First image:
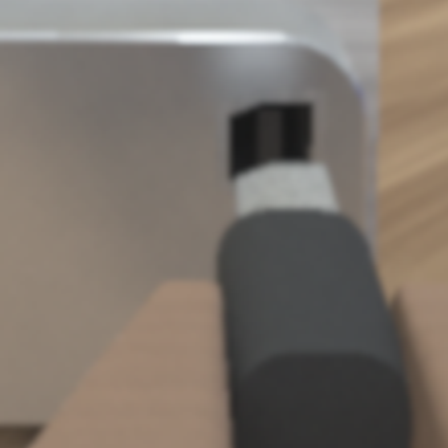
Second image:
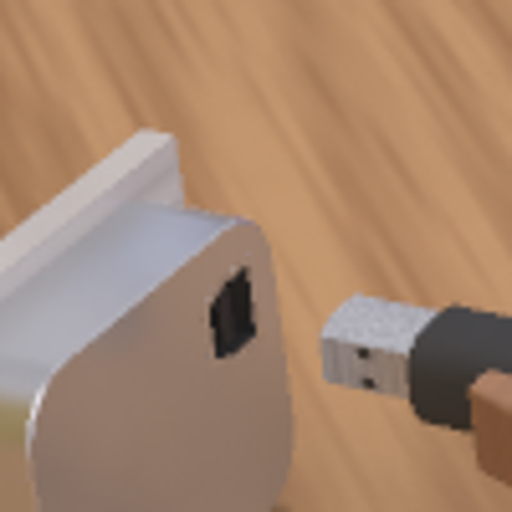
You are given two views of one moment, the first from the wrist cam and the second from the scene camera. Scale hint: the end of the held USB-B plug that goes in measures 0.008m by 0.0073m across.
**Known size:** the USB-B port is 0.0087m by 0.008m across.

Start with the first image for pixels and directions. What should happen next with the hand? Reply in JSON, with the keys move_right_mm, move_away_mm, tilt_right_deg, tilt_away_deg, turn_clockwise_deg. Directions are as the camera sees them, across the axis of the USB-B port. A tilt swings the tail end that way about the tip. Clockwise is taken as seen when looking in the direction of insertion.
{"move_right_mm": 0.2, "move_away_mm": -0.2, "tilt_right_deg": 0, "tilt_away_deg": 0, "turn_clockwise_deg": 0}
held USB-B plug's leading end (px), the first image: (279, 211)
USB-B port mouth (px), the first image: (270, 147)
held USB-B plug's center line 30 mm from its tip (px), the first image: (319, 419)
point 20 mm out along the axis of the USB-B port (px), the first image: (288, 242)
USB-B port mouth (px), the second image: (231, 317)
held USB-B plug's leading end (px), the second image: (338, 342)
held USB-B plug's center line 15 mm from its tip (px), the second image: (459, 368)
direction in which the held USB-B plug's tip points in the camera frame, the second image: [-0.84, -0.23, 0.48]
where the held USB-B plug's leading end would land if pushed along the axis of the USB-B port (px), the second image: (230, 319)
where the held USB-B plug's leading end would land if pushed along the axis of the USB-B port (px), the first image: (268, 149)
